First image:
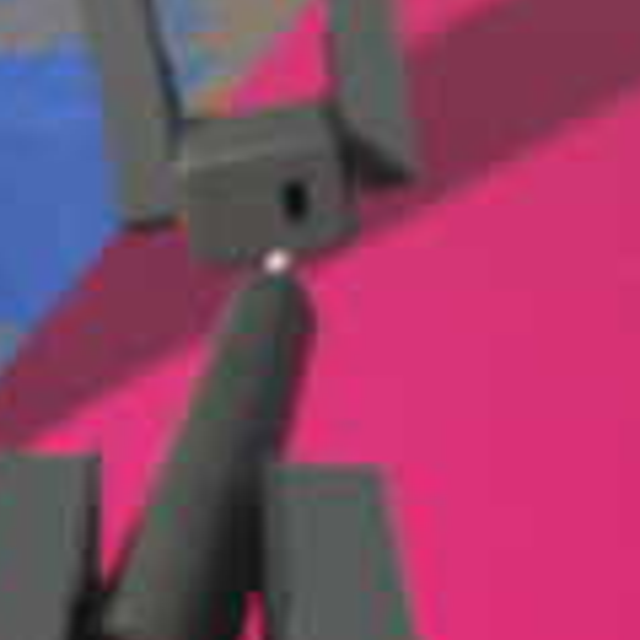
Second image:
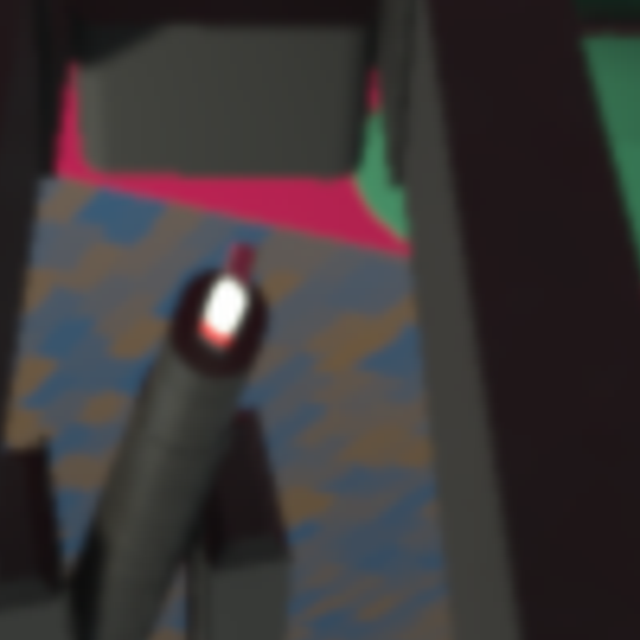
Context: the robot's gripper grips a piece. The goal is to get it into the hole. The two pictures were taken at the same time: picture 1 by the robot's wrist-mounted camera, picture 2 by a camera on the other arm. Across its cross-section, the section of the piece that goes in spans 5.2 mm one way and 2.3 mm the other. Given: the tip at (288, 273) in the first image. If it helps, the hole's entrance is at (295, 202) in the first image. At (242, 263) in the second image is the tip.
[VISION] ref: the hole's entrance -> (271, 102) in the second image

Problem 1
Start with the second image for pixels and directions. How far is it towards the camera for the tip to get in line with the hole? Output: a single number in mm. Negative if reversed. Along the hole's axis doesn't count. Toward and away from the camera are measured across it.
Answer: -0.2
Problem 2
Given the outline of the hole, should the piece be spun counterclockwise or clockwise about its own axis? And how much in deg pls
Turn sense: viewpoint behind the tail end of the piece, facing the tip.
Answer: Clockwise, 16.8°
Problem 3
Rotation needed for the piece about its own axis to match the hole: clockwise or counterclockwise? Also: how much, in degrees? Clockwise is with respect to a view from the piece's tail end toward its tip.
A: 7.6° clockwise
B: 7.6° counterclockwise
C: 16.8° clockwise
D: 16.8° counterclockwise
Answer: C
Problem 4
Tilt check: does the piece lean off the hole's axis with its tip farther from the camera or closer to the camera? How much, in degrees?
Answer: 0.0°
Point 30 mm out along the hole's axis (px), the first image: (310, 314)
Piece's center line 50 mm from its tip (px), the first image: (190, 565)
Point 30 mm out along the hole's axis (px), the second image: (260, 333)
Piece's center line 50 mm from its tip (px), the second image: (135, 541)
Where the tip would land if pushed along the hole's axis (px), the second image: (247, 103)
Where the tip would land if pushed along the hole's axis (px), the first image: (280, 204)
